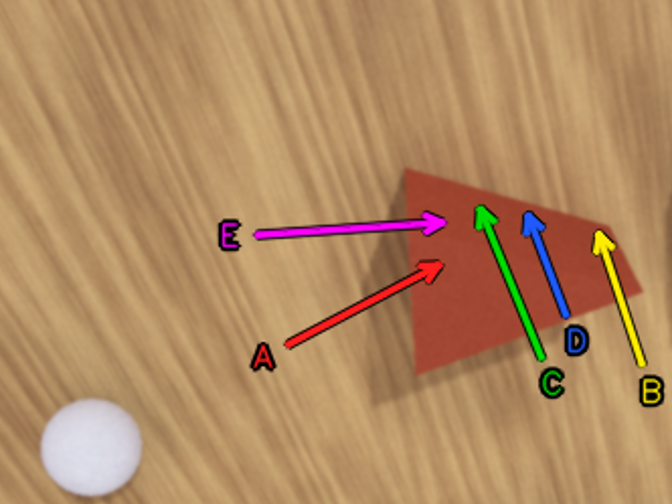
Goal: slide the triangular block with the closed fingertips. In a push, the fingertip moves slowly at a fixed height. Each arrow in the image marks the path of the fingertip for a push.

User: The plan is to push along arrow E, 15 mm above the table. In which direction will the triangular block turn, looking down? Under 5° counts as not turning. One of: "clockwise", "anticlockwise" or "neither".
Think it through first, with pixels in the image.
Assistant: The push goes from (257, 234) to (441, 222).
In the image, it goes mostly right.
The center of mass is at (480, 265). Projected to the push's height, it's at (478, 255).
The push's line passes above the center of mass.
Pushing right, above the center of mass, turns it clockwise.
Answer: clockwise
